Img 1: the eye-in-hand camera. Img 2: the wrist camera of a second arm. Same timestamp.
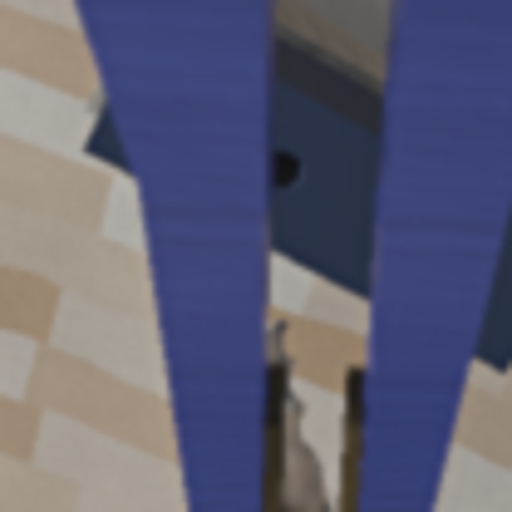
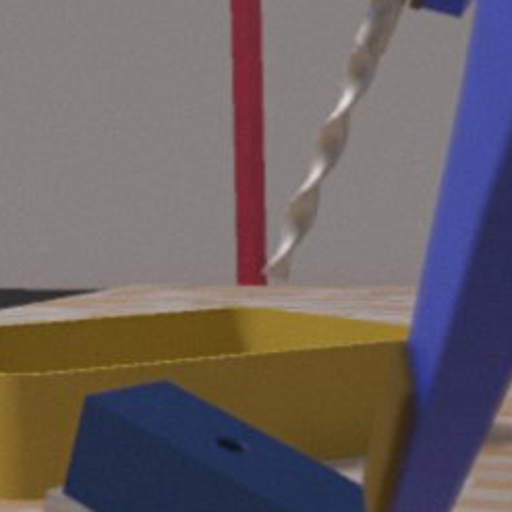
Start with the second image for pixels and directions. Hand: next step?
Tilt the grasped drill bit's back end 7° left and 3° to the near side, pivoting on its leading end. Shift the grasped drill bit 0.6 mm right and 8.5 mm to the far side. Then guide it straight in.
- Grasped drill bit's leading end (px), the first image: (270,331)
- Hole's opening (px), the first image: (282,170)
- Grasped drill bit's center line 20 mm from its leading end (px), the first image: (284,399)
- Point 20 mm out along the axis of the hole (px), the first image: (276,226)
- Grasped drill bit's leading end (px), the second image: (275,276)
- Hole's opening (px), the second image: (232,445)
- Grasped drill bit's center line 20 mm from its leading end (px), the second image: (323,158)
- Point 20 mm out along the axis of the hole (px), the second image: (262,335)
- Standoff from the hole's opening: 32.6 mm
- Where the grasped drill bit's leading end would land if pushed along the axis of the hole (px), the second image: (224,462)
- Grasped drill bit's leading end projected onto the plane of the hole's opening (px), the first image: (281,228)
